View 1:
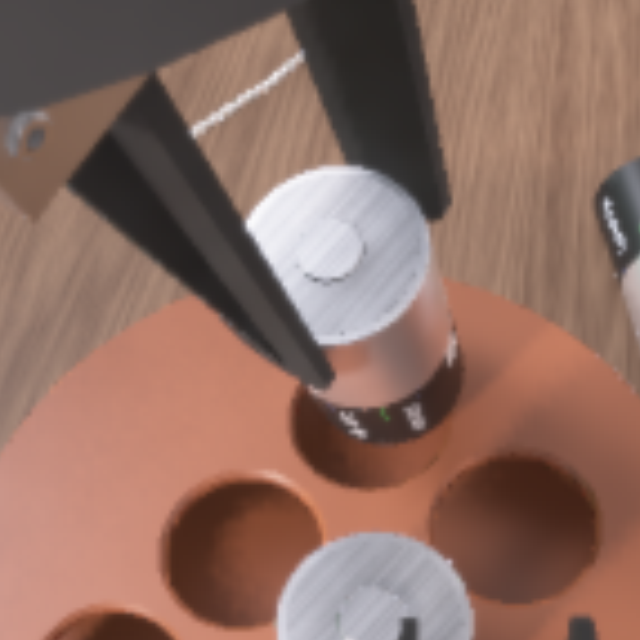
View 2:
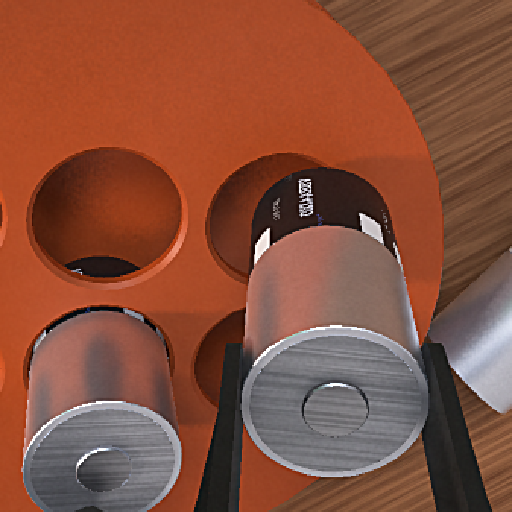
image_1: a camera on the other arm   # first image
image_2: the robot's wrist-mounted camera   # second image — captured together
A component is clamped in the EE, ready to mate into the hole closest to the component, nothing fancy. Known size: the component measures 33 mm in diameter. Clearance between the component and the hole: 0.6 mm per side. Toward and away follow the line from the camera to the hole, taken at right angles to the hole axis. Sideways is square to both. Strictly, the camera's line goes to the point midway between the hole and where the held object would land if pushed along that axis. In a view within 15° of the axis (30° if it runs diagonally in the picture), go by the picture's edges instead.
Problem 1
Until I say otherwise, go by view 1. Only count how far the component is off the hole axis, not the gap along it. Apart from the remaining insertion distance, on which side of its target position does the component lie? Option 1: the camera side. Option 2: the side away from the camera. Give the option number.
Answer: 2
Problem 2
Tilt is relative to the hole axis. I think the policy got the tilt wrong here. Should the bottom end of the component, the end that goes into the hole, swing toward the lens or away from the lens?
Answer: toward
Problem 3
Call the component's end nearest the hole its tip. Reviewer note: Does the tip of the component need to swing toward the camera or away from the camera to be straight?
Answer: The tip needs to swing 10.2° toward the camera.
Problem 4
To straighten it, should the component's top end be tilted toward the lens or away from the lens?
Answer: Away from the lens, 10.2 degrees.
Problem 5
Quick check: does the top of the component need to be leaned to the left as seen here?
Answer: No.
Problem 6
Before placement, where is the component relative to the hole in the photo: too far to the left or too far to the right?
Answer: It's too far to the right.
